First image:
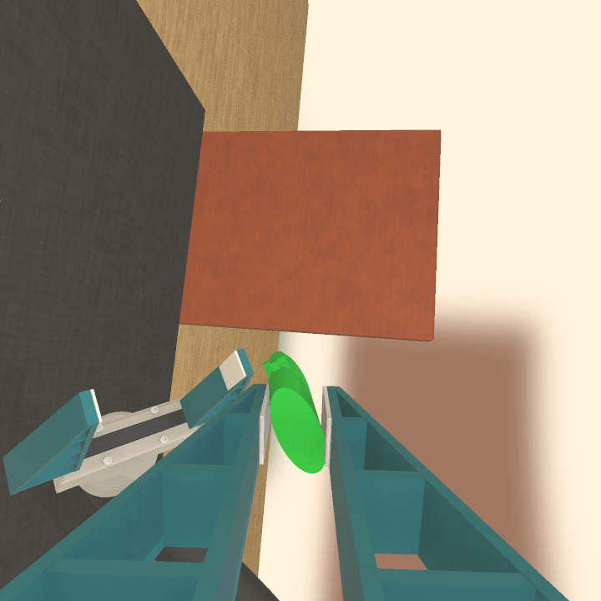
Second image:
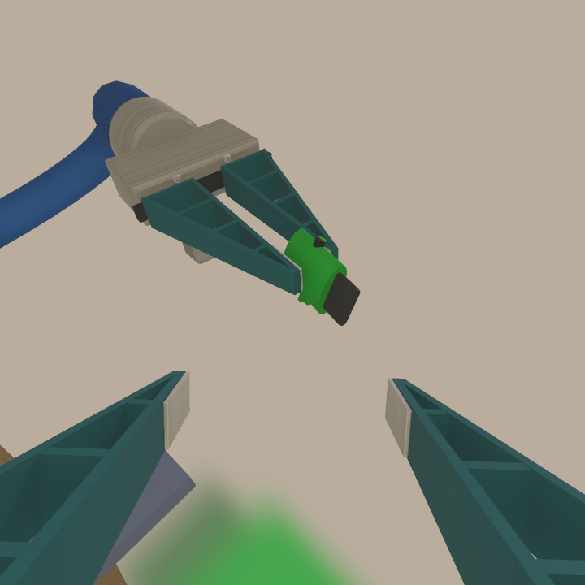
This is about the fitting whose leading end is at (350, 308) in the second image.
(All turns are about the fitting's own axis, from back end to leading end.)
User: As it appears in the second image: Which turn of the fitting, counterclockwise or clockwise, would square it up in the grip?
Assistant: counterclockwise

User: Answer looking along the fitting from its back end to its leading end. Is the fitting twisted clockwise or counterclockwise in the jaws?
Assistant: counterclockwise
